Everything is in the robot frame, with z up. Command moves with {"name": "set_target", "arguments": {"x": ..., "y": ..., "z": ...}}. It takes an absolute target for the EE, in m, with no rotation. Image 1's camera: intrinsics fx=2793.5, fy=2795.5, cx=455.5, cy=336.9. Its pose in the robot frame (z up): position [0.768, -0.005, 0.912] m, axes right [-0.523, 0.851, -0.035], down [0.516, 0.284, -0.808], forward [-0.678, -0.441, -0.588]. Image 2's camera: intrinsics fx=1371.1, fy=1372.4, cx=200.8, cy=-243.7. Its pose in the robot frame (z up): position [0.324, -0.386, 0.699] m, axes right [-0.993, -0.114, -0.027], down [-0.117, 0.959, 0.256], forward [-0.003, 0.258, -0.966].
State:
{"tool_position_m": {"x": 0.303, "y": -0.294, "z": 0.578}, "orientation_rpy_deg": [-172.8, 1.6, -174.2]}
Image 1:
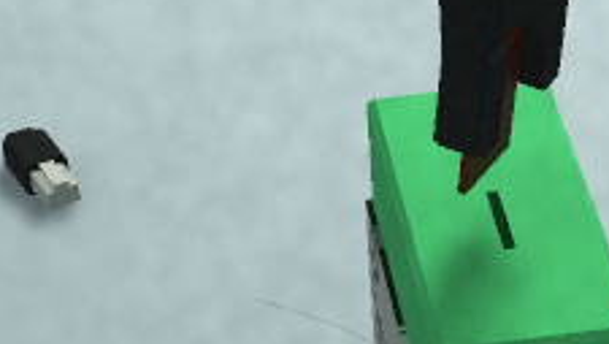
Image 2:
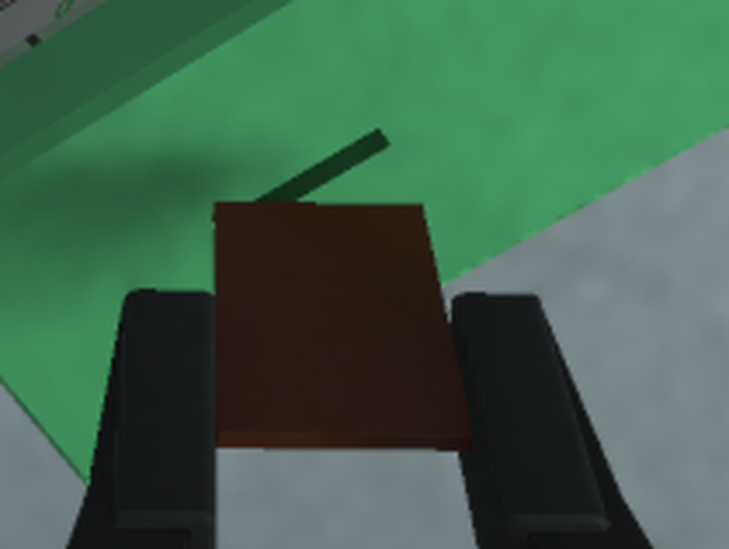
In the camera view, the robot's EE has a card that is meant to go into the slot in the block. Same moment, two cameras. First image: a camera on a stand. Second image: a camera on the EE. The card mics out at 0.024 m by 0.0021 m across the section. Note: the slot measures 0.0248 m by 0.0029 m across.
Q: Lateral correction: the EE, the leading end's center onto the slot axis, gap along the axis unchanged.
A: {"name": "set_target", "arguments": {"x": 0.304, "y": -0.289, "z": 0.578}}
